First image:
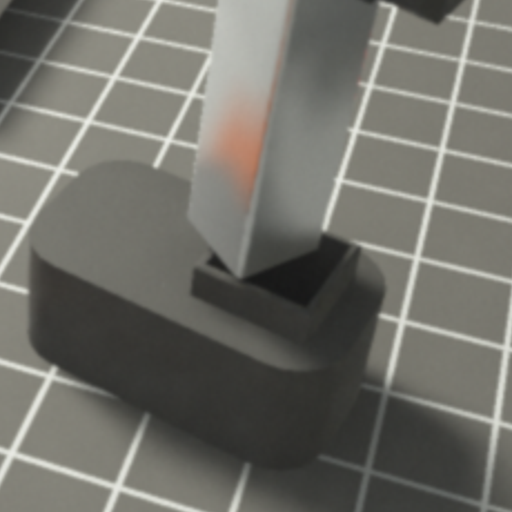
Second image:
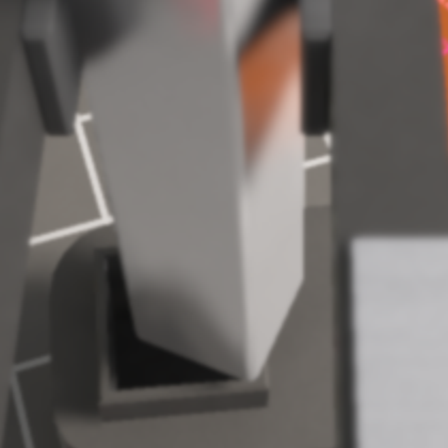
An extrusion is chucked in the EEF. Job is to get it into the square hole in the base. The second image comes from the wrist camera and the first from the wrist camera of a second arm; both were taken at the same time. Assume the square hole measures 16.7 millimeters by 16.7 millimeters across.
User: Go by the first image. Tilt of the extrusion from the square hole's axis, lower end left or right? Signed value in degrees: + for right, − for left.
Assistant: -1
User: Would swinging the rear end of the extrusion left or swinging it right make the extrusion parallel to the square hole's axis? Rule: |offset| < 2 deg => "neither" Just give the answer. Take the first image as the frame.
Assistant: neither
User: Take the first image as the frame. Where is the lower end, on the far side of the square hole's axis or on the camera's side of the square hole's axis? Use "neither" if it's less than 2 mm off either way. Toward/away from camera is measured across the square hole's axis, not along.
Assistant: neither
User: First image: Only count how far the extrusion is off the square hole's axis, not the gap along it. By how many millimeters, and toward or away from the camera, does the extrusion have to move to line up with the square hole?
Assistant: 1.6 mm toward the camera.
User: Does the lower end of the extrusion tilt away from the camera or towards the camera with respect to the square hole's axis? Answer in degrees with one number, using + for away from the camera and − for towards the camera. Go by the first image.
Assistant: 5
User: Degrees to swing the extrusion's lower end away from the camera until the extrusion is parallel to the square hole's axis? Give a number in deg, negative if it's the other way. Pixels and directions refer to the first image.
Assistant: -5
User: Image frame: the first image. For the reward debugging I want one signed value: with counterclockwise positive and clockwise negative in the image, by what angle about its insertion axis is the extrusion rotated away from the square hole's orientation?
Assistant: -29°
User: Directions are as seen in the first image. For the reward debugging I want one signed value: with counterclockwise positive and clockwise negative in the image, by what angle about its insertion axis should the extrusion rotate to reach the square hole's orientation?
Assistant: 29°
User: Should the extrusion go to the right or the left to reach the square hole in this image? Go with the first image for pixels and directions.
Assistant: The right
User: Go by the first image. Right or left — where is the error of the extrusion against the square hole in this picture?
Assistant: Left
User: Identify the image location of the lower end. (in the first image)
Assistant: (252, 230)
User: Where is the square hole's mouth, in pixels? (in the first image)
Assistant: (278, 254)
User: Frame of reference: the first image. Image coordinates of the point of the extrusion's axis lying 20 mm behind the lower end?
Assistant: (271, 134)
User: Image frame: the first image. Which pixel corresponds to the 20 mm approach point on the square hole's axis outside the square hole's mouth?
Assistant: (297, 151)
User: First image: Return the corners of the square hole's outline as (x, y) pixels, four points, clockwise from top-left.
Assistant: (253, 205), (352, 245), (306, 308), (204, 264)
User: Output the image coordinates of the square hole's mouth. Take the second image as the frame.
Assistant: (179, 315)
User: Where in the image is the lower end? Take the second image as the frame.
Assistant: (220, 303)
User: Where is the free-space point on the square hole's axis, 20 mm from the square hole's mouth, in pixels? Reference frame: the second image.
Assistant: (176, 239)
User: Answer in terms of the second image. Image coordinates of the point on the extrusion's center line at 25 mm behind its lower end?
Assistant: (209, 188)
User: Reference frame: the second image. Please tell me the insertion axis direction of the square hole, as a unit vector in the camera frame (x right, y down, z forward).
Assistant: [-0.06, 0.57, 0.82]
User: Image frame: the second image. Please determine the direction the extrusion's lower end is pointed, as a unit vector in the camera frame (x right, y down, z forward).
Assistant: [0.00, 0.63, 0.78]
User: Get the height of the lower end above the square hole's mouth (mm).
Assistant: 2.5
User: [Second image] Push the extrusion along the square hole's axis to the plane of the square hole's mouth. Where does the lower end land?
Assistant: (220, 311)
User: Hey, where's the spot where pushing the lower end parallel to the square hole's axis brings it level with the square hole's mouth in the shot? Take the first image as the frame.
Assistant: (250, 242)
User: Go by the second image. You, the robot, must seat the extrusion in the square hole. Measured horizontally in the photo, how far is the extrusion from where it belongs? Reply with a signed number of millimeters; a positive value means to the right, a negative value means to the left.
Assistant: +4.8 mm
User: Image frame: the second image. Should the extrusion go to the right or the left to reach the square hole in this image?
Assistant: The left
